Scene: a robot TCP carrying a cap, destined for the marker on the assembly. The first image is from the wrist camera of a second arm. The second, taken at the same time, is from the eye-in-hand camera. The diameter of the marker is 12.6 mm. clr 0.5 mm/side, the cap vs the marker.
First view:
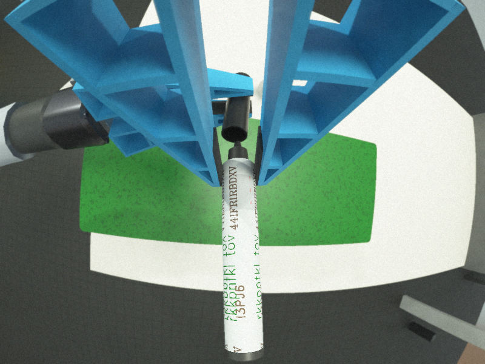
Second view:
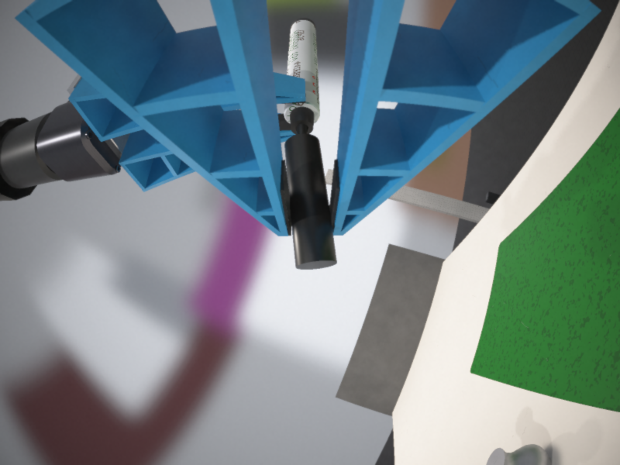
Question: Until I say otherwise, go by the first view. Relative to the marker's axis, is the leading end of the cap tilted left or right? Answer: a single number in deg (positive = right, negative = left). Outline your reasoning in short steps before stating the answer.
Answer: Leading end at (234, 134)
30 mm back along its center line: (238, 102)
If it were straight, that would be at (233, 99)
The difference has a component of 4.5 px right
At about 1.45 px/mm, that's 4.5 / 1.45 = 3.1 mm
Its tail end leans asin(3.1 / 30) = 6° that way, so its leading end points left
Answer: -6

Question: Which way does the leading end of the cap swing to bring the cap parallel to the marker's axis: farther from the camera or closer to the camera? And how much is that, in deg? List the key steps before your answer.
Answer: Leading end at (234, 134)
30 mm back along its center line: (238, 102)
If it were straight, that would be at (233, 99)
The difference has a component of 2.8 px farther from the camera
At about 0.97 px/mm, that's 2.8 / 0.97 = 2.9 mm
Its tail end leans asin(2.9 / 30) = 6° that way, so its leading end points closer to the camera
Answer: Farther, 6°

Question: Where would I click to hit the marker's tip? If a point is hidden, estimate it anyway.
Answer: (237, 142)

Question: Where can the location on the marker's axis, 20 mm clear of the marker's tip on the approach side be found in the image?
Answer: (236, 116)

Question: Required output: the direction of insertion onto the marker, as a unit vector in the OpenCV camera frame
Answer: [0.03, 0.92, -0.39]

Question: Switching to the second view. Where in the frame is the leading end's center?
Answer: (302, 143)

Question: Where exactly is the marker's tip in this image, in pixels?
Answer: (301, 137)

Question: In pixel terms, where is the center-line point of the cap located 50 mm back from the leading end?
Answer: (314, 248)

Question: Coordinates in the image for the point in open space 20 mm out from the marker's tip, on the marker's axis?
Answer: (301, 170)

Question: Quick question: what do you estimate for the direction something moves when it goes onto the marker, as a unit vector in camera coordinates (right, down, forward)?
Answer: [-0.01, -0.92, 0.40]

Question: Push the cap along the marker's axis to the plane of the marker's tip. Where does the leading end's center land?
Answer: (302, 134)

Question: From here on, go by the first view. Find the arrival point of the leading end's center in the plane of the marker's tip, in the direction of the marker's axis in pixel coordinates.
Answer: (234, 142)
